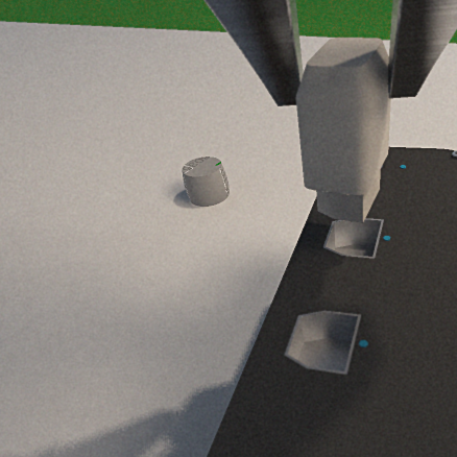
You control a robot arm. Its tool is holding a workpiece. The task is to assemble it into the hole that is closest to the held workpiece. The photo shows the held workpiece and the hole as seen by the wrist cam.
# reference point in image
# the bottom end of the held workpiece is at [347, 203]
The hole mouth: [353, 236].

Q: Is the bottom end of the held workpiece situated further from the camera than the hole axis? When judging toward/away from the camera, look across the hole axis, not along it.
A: No
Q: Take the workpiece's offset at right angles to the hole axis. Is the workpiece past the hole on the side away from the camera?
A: No
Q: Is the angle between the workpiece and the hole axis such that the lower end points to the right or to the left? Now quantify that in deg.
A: 0°
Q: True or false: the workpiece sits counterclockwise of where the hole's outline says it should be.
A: False.
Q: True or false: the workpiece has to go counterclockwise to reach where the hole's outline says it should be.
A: True.
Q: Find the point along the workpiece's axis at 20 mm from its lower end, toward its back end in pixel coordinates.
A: [346, 130]
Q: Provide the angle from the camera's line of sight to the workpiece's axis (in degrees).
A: 58
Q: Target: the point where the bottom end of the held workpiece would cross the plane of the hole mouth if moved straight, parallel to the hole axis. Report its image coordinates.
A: [348, 238]
